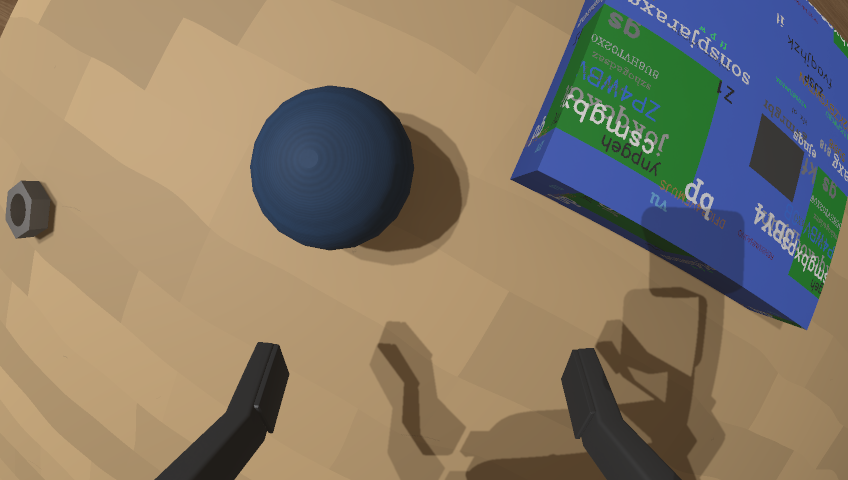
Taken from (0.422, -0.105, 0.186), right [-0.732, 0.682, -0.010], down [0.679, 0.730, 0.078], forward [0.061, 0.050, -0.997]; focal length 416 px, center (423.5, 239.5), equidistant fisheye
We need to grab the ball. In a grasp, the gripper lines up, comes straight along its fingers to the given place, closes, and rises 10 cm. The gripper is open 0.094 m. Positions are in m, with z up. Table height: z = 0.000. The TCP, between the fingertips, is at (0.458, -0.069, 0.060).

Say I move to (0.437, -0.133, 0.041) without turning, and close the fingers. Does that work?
Yes.

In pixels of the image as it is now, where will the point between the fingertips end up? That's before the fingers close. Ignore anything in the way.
(346, 178)
